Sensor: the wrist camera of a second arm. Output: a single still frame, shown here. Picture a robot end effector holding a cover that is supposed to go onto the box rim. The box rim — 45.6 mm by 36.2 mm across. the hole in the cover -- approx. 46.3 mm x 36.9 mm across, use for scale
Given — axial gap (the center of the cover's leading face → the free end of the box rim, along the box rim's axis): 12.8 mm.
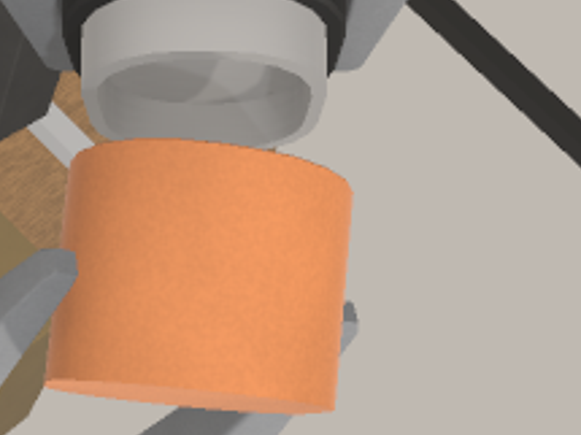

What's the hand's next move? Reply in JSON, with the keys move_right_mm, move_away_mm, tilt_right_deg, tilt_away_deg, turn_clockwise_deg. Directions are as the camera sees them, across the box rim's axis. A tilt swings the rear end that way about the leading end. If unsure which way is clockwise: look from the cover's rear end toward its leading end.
{"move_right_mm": 0.0, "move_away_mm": 0.0, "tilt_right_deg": 6, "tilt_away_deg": 0, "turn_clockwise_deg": -10}
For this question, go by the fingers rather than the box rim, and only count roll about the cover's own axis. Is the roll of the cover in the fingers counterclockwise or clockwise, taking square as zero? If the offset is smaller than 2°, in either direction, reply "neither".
counterclockwise
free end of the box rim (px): (204, 110)
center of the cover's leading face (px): (204, 191)
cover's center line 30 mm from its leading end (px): (184, 387)
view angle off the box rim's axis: 71°
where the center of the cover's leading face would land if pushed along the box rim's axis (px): (204, 110)
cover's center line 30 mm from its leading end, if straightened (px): (204, 388)
